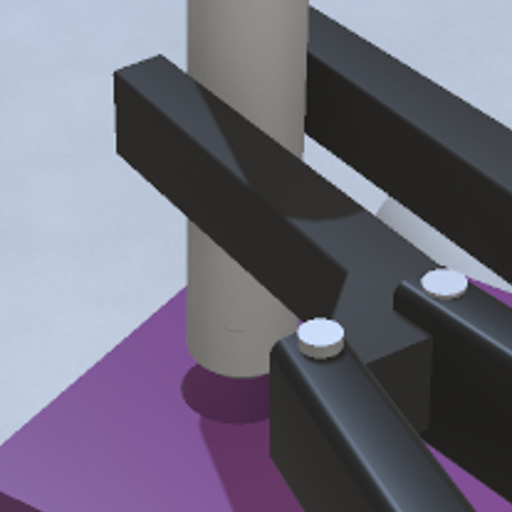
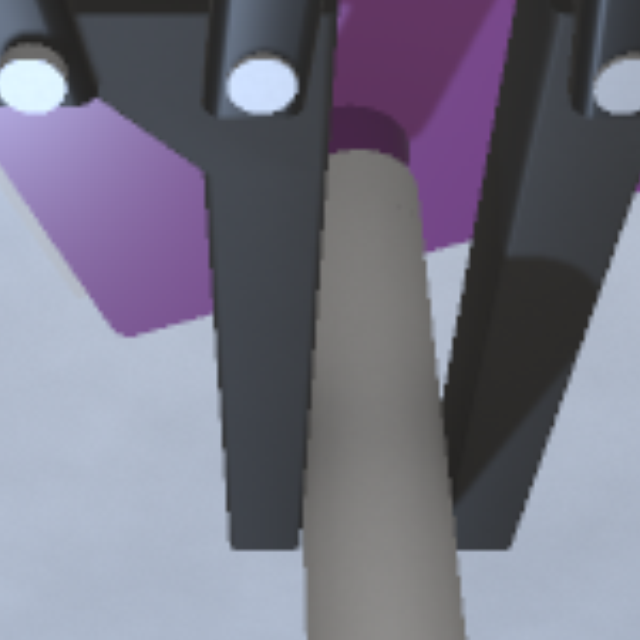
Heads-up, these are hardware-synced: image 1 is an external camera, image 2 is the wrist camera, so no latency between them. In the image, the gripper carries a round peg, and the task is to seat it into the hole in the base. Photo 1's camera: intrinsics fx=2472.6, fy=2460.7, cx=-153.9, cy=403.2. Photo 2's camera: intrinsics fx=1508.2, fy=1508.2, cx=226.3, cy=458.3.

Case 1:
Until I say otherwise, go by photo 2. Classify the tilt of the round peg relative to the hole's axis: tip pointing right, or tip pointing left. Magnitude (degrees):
0°
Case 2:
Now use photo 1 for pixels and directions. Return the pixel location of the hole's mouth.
[237, 388]
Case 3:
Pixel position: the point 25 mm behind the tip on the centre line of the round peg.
[244, 197]
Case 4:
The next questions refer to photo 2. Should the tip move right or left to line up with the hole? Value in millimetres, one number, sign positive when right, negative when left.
-0.6
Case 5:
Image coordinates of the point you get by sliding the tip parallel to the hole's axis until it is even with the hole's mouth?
[351, 146]
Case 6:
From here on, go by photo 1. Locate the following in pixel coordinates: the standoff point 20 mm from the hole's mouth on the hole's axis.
[239, 267]
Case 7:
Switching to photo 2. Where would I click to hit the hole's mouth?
[346, 156]
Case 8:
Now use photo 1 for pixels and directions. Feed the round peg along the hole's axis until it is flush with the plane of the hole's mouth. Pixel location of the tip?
[241, 395]
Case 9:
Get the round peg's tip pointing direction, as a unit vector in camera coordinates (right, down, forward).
[0.09, 0.77, 0.63]
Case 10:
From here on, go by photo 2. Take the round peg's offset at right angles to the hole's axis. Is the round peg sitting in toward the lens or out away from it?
in
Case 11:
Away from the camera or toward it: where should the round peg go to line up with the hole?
Away from it
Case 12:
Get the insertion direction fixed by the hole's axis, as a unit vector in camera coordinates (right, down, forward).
[0.00, -0.79, 0.62]
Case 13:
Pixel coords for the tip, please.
[354, 186]
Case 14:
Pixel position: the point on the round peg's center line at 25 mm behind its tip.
[365, 351]
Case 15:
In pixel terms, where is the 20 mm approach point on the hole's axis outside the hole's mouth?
[355, 278]
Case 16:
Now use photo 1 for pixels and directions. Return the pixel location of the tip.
[241, 354]
